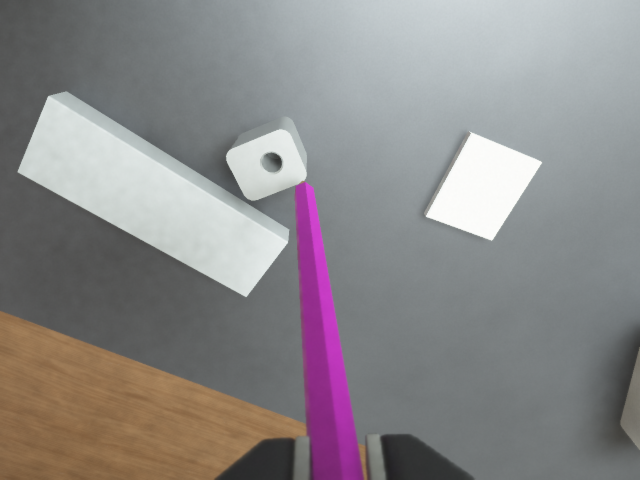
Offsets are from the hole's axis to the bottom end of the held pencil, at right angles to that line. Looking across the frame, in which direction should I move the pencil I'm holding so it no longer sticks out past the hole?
To the left.
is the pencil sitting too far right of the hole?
yes
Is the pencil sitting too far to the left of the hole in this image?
No
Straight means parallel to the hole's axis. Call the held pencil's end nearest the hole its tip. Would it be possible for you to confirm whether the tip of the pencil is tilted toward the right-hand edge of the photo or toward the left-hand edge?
It is tilted toward the left-hand edge.
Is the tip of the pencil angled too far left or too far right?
Too far left
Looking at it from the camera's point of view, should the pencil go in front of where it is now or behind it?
front
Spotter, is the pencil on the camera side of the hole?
No
